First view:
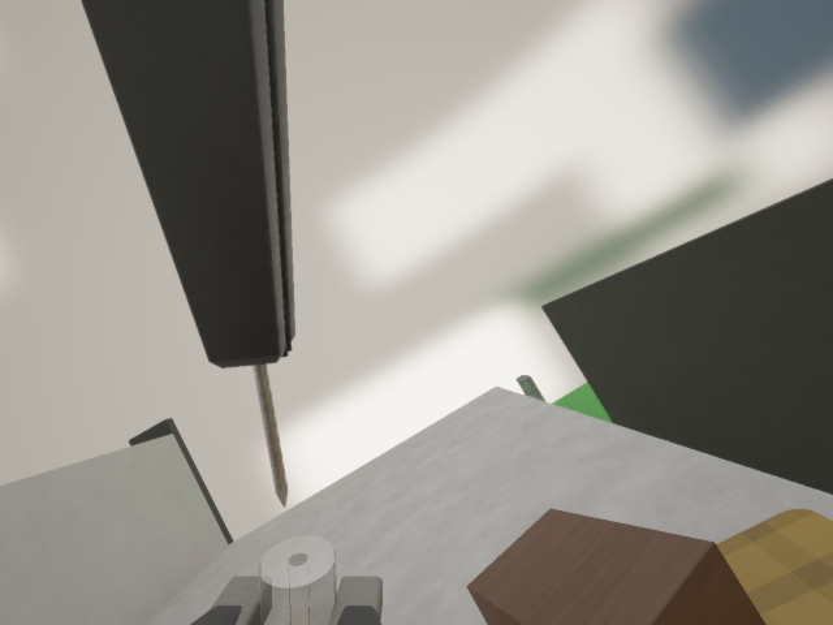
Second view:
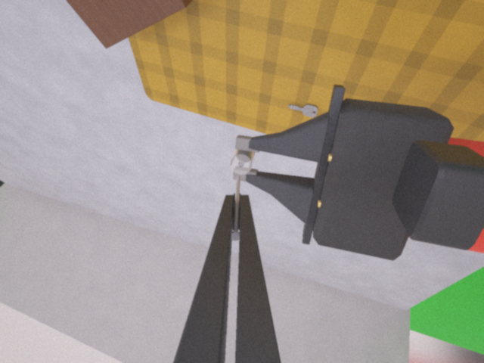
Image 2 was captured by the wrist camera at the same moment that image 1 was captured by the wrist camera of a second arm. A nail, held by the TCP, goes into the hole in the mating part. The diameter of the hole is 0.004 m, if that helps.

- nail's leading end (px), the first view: (284, 507)
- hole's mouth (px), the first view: (298, 559)
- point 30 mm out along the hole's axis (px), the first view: (293, 421)
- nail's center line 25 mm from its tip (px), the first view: (265, 395)
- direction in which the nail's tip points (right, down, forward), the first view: [0.08, 0.97, 0.23]
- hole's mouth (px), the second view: (241, 164)
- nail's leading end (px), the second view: (238, 174)
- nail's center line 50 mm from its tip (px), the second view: (236, 219)
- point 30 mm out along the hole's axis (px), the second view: (234, 182)
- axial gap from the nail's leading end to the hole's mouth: 12 mm
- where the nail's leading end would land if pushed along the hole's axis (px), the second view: (240, 167)
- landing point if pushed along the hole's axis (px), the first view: (286, 559)

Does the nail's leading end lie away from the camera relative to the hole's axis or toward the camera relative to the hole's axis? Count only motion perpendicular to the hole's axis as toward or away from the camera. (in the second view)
away

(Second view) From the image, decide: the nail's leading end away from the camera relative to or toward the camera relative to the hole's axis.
away

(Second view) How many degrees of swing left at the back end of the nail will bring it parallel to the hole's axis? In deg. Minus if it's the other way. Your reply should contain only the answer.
+8

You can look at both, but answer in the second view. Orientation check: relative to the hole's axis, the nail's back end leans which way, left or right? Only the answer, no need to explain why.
right

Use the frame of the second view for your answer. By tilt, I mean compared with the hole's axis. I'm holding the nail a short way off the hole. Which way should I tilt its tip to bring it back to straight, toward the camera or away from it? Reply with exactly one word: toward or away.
away

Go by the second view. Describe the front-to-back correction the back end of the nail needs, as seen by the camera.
Leaning toward the camera
